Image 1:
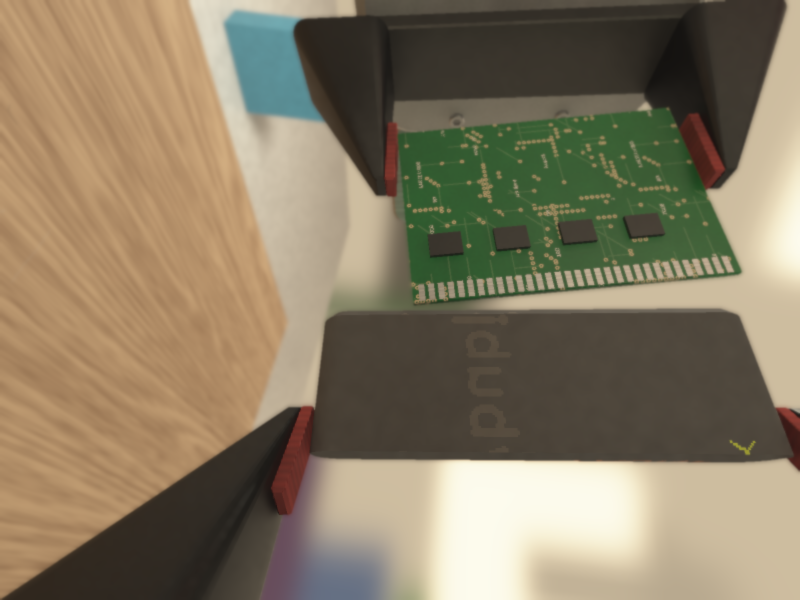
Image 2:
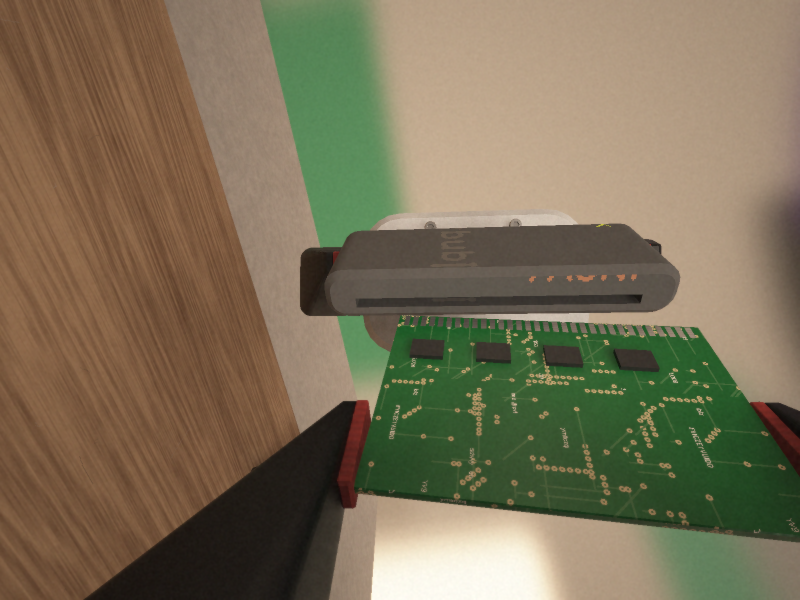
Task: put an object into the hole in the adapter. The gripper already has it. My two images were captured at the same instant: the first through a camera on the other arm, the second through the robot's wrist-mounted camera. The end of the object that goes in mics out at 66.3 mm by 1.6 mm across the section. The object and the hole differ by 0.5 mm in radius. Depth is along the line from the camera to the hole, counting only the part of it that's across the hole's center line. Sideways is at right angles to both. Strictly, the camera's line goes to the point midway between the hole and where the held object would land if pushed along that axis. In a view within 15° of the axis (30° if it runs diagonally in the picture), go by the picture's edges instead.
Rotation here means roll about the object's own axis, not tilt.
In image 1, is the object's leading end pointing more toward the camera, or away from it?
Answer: toward
